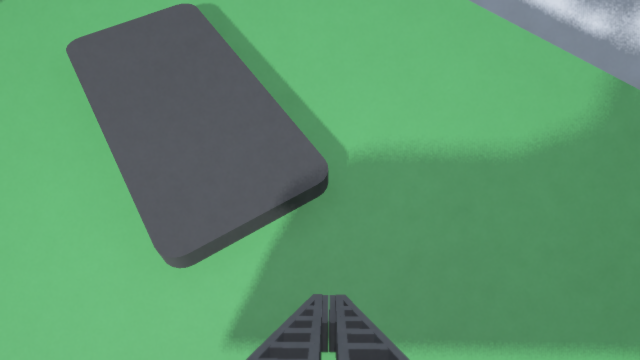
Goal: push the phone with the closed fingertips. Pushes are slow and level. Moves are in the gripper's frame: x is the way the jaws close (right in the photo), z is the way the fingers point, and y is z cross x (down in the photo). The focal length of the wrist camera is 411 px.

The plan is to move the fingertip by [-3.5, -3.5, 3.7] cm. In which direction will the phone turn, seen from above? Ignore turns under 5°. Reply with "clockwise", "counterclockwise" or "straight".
straight

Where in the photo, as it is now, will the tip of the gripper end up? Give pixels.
[242, 183]

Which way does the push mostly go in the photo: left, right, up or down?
up
